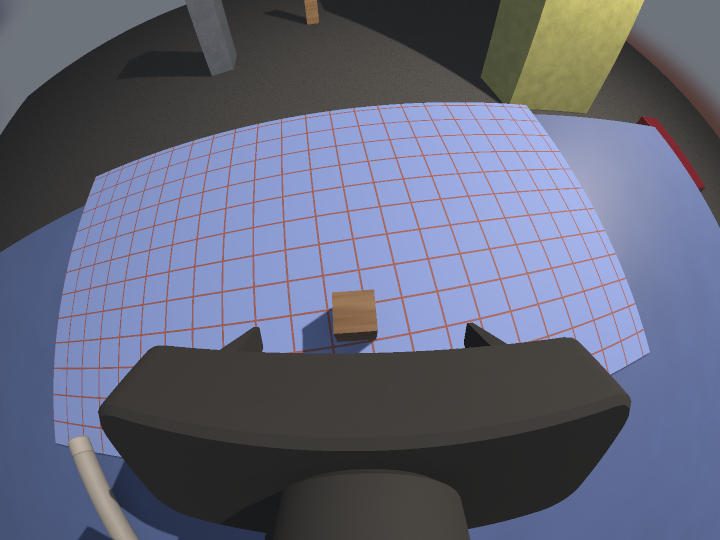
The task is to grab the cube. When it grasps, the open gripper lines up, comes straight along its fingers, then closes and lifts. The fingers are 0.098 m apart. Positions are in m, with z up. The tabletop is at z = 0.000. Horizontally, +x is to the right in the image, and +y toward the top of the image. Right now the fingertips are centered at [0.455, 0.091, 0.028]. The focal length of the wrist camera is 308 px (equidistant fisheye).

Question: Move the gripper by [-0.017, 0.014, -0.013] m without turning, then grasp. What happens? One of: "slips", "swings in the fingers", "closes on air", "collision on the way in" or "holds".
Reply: holds

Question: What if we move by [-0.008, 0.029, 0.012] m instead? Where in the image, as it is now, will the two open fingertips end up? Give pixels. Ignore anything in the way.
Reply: [245, 272] and [450, 268]

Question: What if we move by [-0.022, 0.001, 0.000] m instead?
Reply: [221, 333] and [420, 332]

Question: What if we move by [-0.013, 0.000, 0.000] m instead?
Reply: [236, 335] and [438, 334]

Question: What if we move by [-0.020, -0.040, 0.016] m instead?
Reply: [201, 414] and [436, 421]
